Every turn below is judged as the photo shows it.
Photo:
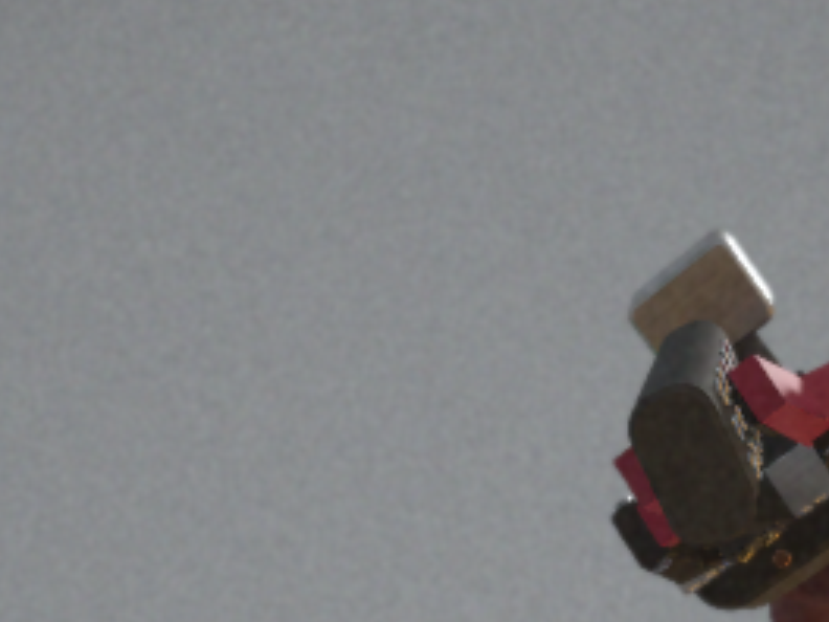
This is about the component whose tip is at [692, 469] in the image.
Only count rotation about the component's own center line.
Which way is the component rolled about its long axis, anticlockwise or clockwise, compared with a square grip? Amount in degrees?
11 deg clockwise
